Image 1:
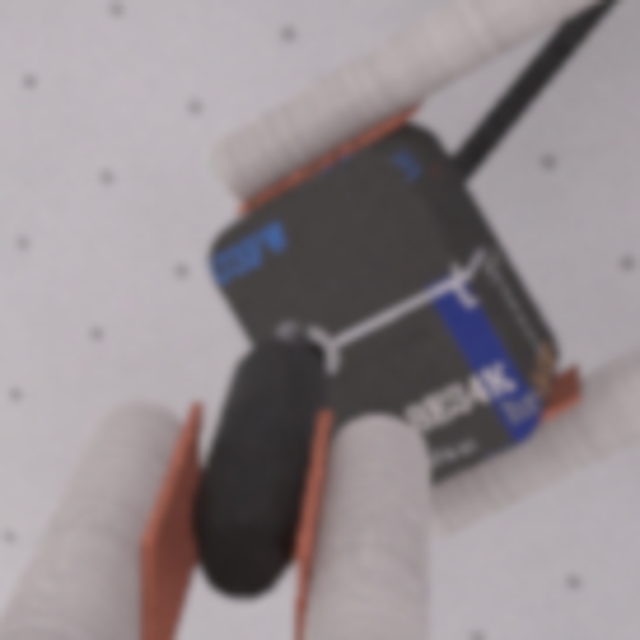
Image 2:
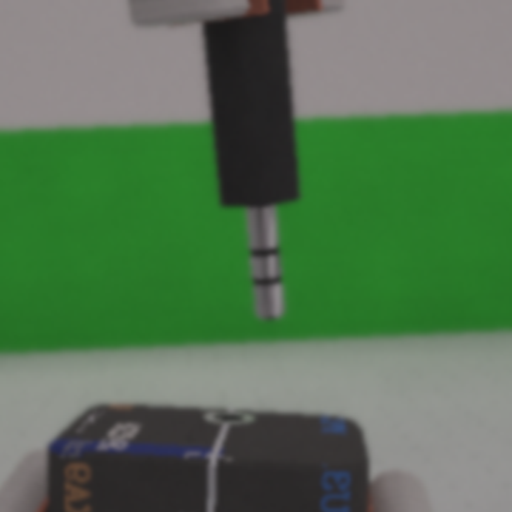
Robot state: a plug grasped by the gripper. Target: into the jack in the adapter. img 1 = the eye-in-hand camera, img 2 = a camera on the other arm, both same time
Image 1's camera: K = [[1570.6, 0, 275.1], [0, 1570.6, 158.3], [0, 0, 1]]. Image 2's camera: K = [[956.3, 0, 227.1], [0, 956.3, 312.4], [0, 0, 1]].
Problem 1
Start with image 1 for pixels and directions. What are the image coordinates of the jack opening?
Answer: x=309, y=355
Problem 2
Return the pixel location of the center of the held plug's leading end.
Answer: x=294, y=335
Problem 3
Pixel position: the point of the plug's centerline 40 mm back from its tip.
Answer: x=251, y=517
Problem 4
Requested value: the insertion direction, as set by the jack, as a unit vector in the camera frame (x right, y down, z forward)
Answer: [0.28, -0.20, 0.94]
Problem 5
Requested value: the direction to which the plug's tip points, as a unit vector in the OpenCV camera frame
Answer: [0.09, -0.24, 0.97]
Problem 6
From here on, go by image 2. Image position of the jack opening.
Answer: x=229, y=417
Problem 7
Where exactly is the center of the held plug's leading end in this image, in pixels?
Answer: x=270, y=316
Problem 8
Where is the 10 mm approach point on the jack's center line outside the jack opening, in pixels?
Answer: x=232, y=340
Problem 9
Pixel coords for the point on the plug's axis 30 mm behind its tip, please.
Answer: x=247, y=60
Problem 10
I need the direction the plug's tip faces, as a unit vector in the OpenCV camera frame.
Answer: [0.10, 0.96, 0.24]
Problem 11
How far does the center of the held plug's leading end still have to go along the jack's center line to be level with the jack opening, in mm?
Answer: 13.9 mm
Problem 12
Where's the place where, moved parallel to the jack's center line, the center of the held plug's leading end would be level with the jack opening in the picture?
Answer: x=265, y=429
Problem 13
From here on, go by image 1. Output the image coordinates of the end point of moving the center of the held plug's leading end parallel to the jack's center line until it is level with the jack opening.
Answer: x=327, y=296
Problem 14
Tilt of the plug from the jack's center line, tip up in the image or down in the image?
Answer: up
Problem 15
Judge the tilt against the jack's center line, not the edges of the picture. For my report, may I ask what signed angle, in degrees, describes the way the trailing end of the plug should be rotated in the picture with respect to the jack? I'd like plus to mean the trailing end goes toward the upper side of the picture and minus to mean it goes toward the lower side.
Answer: +2°
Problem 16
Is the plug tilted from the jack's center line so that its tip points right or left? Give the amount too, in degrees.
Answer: left, 11°
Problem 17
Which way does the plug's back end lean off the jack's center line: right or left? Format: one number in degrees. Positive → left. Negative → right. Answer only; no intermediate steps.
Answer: -11
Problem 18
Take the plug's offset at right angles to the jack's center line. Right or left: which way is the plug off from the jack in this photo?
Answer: It's off to the right.
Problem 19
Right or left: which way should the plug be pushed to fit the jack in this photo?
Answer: It should be pushed to the left.
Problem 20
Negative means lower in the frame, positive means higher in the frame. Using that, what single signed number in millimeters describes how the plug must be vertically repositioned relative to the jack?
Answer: -7.1 mm
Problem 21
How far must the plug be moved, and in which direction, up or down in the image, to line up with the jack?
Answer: 7.1 mm down
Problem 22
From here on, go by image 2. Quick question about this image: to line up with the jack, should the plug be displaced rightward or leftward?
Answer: It should be displaced leftward.
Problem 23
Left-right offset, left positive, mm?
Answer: -4.6 mm
